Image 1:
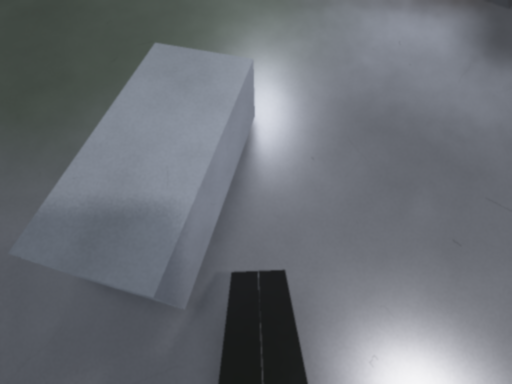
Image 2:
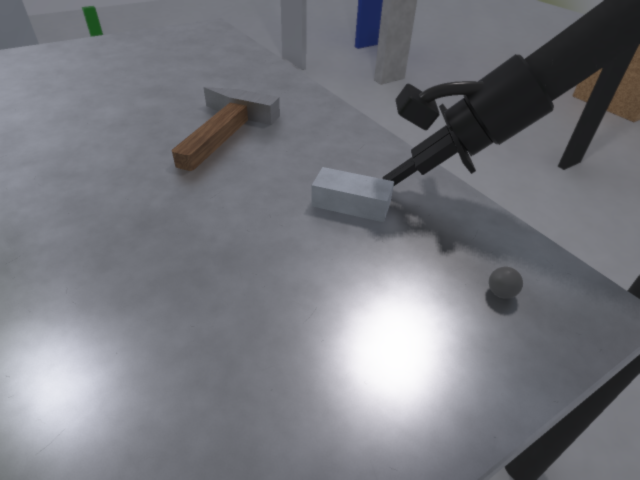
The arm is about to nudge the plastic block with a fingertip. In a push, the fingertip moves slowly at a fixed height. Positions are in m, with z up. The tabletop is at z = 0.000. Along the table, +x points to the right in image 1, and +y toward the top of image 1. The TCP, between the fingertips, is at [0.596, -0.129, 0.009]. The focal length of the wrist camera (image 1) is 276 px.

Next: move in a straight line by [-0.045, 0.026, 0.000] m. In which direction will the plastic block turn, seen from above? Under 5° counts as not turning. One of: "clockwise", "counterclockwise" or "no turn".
clockwise

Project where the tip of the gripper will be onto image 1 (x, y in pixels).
[133, 208]

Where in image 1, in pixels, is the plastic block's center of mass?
[168, 164]
